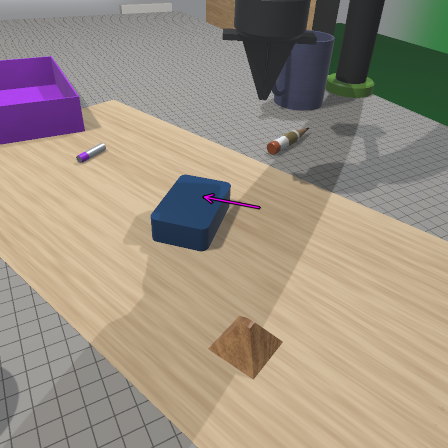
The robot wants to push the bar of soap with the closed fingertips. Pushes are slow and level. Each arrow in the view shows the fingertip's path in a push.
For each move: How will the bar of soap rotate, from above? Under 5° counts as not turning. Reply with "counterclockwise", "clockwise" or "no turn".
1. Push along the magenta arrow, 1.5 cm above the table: counterclockwise
